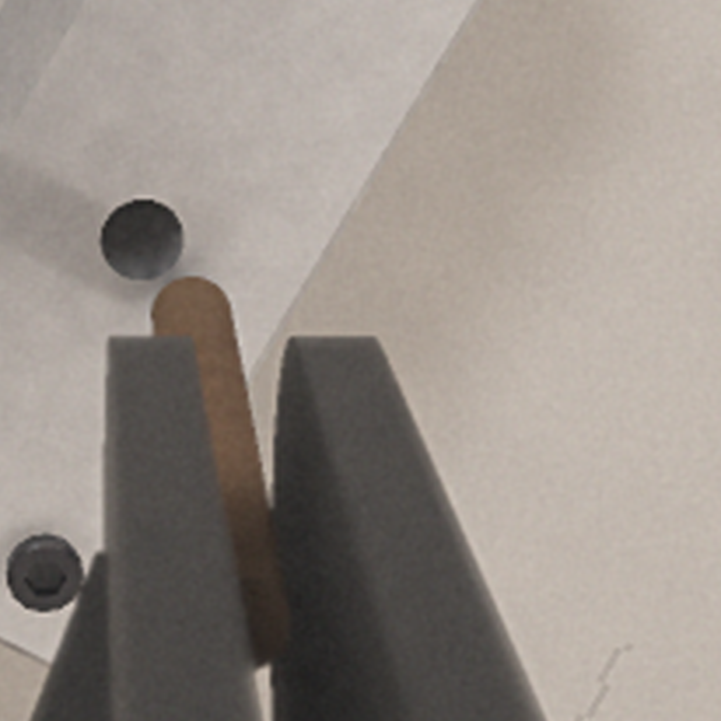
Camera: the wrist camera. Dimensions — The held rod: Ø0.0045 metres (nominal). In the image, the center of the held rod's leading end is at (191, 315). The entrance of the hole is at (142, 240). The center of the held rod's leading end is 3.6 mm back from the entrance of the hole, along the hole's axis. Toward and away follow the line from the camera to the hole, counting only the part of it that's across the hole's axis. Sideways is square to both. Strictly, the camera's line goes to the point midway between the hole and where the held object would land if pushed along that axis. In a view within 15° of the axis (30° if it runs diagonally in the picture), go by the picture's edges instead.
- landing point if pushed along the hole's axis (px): (183, 296)
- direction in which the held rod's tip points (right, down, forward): [0.00, -0.36, 0.93]
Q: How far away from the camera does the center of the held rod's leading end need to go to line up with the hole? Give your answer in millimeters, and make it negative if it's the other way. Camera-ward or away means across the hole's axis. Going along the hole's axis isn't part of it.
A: -4
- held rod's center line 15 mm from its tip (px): (205, 408)
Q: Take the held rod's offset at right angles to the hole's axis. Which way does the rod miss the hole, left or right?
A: right
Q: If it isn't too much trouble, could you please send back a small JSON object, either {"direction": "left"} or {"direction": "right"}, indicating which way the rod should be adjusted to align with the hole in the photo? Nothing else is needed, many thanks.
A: {"direction": "left"}
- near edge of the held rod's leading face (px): (176, 279)
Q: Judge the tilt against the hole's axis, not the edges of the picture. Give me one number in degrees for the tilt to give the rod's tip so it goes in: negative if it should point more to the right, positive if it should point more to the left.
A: +5°
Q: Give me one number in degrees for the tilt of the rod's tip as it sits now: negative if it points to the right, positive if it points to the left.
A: -5°
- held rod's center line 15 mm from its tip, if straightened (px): (229, 403)
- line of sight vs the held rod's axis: 18°
